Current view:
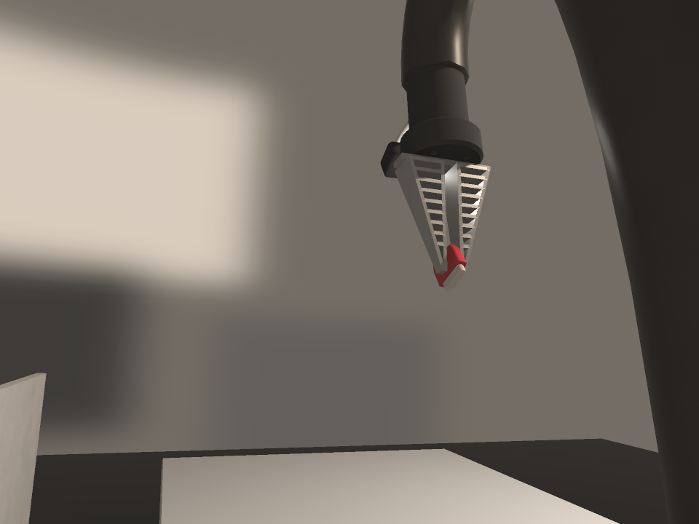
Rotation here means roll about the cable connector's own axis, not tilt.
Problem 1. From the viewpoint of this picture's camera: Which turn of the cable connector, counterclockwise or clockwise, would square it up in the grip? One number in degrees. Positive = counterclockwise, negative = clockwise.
11

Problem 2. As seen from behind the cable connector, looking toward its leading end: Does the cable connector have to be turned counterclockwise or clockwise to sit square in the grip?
Clockwise

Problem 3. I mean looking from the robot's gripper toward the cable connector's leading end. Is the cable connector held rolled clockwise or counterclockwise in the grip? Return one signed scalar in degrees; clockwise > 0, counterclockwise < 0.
-11

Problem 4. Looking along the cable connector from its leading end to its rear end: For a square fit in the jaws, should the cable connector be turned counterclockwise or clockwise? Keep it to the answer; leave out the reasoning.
Counterclockwise
